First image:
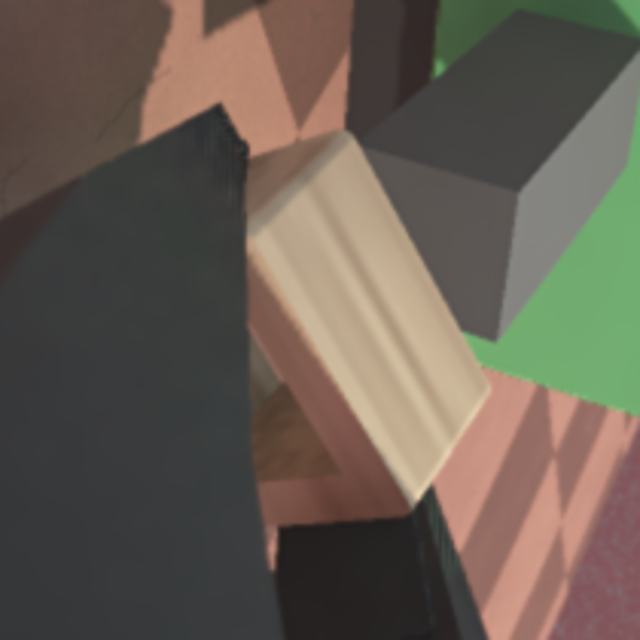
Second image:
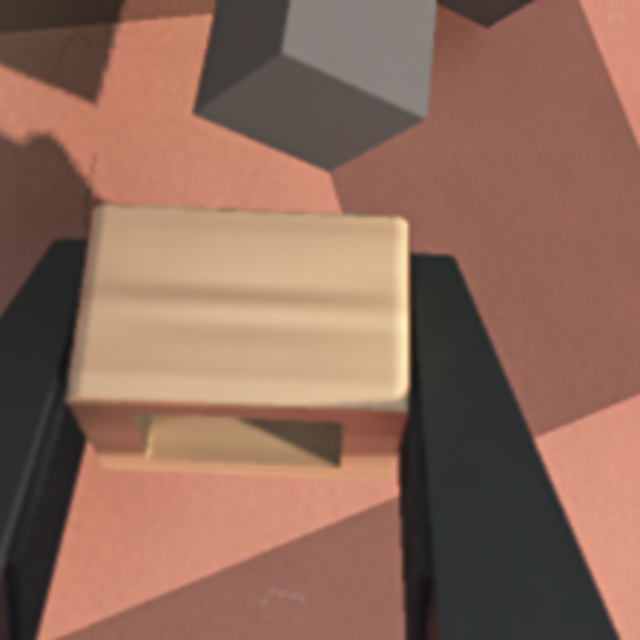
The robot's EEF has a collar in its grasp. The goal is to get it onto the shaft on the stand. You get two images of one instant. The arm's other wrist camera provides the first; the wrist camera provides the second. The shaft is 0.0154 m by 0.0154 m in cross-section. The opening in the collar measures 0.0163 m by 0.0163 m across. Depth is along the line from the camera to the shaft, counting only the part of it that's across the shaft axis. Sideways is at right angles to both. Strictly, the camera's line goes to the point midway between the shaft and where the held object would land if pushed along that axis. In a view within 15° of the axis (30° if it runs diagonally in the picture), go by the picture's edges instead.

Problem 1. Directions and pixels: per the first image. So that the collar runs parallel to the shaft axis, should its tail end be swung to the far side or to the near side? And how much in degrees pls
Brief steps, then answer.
If it were straight, the collar would be seen about 42° from end-on
It's seen about 47° from end-on
Its tail end leans 47 - 42 = 5° to the far side, so its leading end points to the near side
Answer: near side, 5°

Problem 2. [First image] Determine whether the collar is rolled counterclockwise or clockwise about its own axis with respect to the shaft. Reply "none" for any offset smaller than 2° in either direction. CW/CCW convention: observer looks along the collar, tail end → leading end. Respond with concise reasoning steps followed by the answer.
Across its leading end, its midline runs from [230, 162] to [375, 411]
Matched to the shaft, that would run from [305, 164] to [305, 402]
So it's rolled about 33° counterclockwise
Answer: counterclockwise

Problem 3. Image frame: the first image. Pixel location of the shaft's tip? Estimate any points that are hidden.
[426, 245]

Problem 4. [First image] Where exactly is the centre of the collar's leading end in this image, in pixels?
[305, 291]

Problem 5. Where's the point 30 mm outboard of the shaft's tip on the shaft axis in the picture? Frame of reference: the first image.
[248, 429]

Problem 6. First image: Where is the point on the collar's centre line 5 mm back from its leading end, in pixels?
[274, 325]

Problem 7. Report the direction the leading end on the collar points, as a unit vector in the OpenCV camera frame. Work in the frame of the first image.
[0.48, -0.40, 0.78]

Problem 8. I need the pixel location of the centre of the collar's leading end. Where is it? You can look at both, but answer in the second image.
[254, 262]

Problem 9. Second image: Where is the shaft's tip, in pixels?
[306, 116]

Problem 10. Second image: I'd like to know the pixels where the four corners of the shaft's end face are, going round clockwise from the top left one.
[191, 114], [281, 52], [426, 119], [328, 172]

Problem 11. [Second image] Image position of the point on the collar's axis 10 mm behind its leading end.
[245, 381]

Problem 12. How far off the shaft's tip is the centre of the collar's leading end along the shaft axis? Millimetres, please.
12.3 mm

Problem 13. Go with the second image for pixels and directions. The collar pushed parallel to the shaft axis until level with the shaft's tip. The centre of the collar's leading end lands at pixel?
[274, 135]

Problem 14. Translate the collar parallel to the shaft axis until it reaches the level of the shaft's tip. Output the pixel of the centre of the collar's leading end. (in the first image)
[372, 227]
